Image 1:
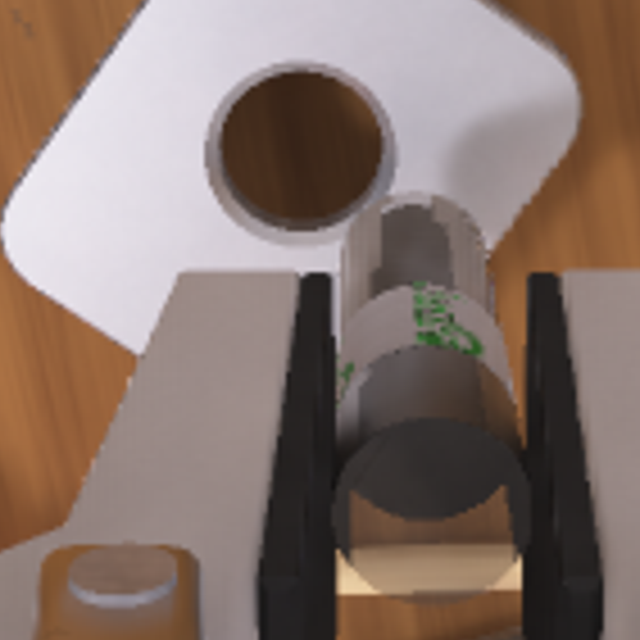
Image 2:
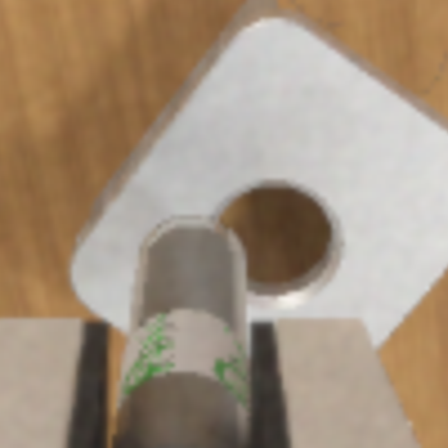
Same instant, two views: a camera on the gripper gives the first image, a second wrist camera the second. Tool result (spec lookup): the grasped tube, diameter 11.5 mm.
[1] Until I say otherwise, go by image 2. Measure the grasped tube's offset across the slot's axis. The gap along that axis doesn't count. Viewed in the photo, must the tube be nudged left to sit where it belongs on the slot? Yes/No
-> No
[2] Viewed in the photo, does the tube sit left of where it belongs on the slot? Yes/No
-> Yes
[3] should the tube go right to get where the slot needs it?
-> yes
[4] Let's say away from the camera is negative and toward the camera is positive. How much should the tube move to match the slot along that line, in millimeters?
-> -4.6 mm
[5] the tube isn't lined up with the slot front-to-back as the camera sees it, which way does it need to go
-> back, away from the camera
